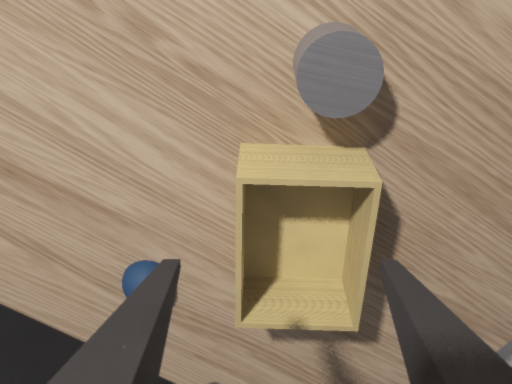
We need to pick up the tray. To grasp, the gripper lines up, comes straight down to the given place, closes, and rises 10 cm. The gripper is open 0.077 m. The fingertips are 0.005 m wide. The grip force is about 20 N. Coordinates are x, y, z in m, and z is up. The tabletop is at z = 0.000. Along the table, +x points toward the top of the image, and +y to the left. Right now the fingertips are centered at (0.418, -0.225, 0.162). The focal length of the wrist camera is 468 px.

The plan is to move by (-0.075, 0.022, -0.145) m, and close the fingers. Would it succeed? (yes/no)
yes

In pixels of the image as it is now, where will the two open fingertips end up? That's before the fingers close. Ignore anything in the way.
(190, 229) and (294, 229)

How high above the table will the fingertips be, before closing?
0.016 m
